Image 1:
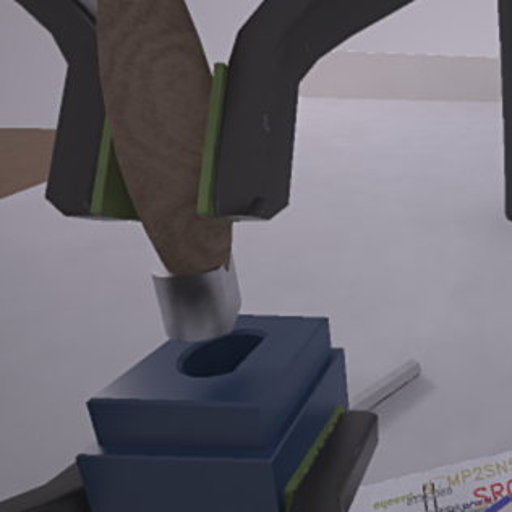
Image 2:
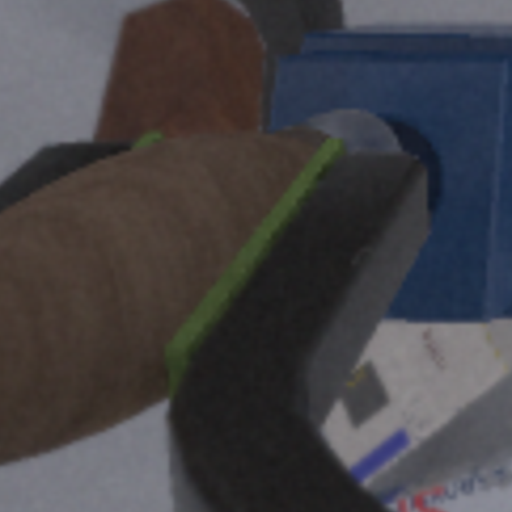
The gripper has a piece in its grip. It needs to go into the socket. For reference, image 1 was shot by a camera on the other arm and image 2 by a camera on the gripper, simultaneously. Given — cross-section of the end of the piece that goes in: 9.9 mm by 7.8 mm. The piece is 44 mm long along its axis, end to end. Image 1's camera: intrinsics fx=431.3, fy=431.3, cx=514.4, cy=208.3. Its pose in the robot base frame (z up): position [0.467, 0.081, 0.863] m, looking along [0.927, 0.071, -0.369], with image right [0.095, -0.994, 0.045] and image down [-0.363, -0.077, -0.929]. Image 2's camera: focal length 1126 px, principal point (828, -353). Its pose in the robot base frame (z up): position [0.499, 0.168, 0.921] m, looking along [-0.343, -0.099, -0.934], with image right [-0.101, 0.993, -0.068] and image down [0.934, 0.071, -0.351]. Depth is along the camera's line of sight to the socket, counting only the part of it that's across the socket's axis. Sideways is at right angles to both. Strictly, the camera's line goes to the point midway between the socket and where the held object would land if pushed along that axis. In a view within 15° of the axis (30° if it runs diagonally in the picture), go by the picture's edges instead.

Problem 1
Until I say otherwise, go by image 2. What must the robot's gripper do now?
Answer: Tilt the piece's tail end 2 deg up in the image and 2 deg away from the camera, pivoting on its tip. Turn it 23 deg clockwise, as seen from its tail end. Shift the piece 2 mm down in the image. Then push it straight in.
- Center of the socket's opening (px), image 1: (226, 351)
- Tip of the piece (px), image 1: (213, 323)
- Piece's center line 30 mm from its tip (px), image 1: (163, 91)
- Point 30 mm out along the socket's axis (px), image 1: (189, 139)
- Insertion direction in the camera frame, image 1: [-0.04, 0.96, 0.28]
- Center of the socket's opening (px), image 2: (377, 186)
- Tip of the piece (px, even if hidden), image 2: (344, 173)
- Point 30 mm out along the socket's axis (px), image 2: (148, 289)
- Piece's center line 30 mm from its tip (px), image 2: (102, 291)
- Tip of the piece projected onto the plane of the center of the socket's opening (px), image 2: (376, 160)
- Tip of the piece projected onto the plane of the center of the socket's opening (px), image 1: (219, 359)
